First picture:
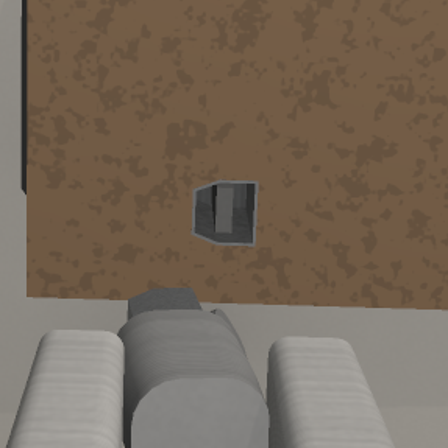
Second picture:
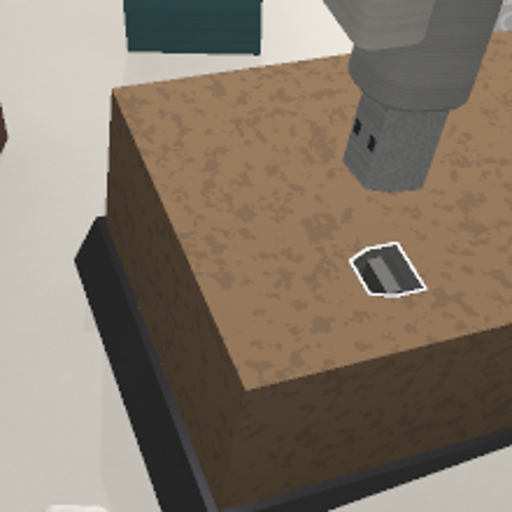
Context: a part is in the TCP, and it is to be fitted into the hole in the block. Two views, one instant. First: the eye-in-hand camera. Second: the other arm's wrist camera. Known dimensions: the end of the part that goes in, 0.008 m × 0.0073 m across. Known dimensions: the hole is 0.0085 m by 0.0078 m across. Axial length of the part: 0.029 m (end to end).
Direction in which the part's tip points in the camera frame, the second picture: [-0.17, 0.80, 0.57]
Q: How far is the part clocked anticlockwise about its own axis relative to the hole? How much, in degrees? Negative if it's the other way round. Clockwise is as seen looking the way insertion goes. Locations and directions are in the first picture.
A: 0
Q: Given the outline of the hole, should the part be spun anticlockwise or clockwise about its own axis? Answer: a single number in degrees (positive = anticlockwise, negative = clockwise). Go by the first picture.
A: 0
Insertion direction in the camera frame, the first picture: [0.02, -0.21, 0.98]
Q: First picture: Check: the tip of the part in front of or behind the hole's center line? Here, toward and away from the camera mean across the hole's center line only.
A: Behind
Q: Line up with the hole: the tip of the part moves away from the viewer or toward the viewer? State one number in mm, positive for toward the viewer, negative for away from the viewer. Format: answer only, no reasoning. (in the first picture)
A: 2.3
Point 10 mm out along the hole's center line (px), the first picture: [229, 245]
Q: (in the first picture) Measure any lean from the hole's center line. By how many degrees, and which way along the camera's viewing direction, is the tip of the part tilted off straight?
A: 8° away from the camera
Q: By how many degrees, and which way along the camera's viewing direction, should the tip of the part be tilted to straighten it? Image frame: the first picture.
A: 8° toward the camera
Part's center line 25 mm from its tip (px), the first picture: [193, 418]
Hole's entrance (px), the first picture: [224, 212]
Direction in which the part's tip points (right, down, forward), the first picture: [-0.10, -0.07, 0.99]
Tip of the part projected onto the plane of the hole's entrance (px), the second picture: [339, 301]
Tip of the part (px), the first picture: [159, 322]
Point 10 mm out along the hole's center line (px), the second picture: [402, 222]
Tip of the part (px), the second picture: [378, 173]
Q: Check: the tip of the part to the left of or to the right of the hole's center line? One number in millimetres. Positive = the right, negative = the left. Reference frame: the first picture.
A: -8.9
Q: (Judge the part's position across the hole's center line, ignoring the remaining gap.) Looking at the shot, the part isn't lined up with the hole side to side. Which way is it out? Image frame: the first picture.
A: Left
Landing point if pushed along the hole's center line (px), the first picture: [158, 233]
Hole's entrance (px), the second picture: [385, 271]
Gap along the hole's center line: 24.1 mm
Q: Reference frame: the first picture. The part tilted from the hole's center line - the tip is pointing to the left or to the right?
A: Left
